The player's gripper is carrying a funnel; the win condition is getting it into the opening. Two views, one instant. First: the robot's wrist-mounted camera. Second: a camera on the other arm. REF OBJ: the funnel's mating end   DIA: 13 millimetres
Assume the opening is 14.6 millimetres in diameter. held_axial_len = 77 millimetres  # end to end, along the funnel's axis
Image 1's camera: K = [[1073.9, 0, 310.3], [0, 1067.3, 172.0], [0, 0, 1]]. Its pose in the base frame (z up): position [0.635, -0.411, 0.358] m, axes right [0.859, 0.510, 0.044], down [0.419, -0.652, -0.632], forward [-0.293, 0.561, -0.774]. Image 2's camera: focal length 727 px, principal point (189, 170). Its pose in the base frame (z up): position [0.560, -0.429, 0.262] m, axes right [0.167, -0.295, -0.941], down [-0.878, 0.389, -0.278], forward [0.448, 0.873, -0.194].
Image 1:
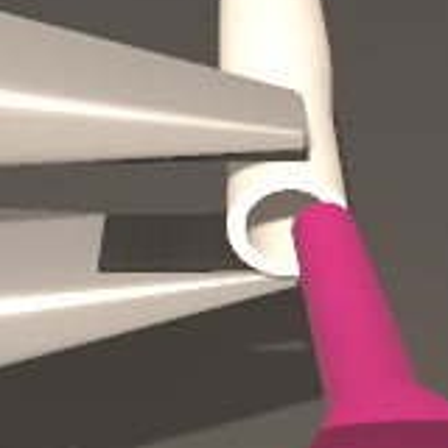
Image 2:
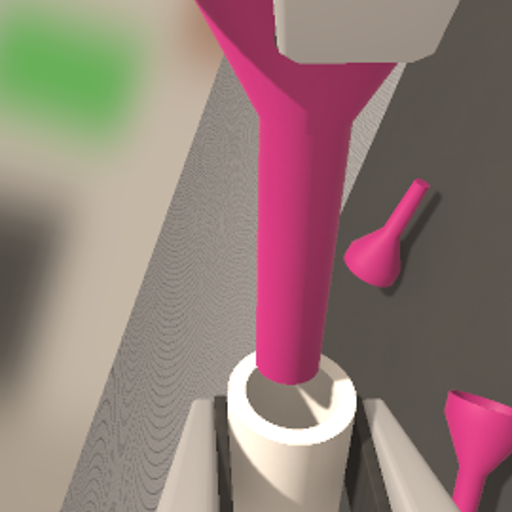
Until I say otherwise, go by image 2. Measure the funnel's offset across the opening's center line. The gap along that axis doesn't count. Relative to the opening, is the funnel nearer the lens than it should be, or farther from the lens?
Farther
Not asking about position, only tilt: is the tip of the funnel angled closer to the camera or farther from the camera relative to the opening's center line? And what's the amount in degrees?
closer, 5.3°
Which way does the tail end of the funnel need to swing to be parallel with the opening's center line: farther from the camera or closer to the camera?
closer
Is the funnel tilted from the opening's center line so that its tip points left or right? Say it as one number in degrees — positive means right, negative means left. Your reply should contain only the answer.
1.0
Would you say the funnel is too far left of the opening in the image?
Yes
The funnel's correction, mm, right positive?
1.2 mm
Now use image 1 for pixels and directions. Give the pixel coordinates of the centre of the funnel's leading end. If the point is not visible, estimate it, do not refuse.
(322, 228)
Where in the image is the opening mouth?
(288, 226)
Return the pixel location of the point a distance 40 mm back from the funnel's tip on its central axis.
(372, 394)
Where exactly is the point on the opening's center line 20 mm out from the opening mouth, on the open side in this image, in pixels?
(295, 301)
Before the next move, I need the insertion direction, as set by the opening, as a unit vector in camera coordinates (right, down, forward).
[-0.06, -0.52, 0.85]
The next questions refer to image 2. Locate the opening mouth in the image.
(291, 391)
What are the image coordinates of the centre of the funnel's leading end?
(287, 362)
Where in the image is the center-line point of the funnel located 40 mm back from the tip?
(303, 139)
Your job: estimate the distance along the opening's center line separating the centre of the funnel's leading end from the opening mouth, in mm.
0.6 mm
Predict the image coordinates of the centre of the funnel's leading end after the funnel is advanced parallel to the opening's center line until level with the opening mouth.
(287, 365)
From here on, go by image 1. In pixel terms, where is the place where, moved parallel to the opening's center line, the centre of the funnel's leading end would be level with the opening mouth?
(322, 226)
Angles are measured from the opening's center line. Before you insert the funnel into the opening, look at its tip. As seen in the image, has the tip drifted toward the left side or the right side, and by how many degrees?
The left side, 5.4 degrees
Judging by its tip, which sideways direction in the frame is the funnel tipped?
Left
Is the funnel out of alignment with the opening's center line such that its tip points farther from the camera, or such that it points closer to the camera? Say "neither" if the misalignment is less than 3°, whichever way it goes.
neither
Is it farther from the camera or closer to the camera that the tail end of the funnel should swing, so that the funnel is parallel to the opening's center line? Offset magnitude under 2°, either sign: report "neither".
neither
